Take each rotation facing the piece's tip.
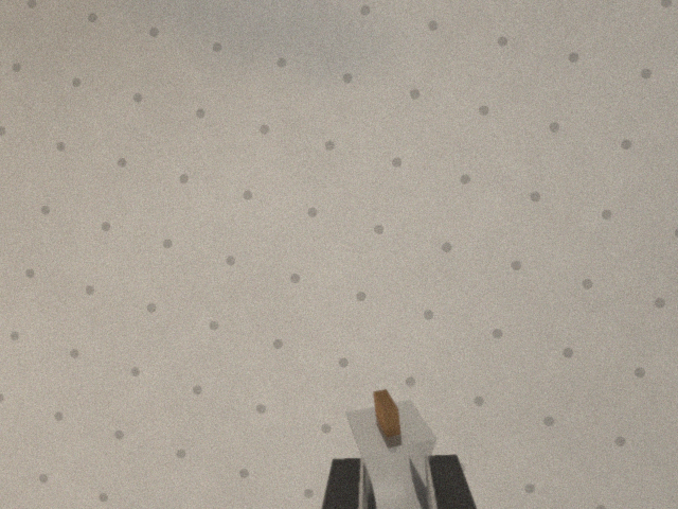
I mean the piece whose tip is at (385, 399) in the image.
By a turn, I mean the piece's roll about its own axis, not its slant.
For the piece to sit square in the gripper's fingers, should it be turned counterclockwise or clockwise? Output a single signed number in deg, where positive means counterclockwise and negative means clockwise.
-13.8
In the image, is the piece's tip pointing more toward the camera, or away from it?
Toward
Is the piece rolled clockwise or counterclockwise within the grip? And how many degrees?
13.8° counterclockwise
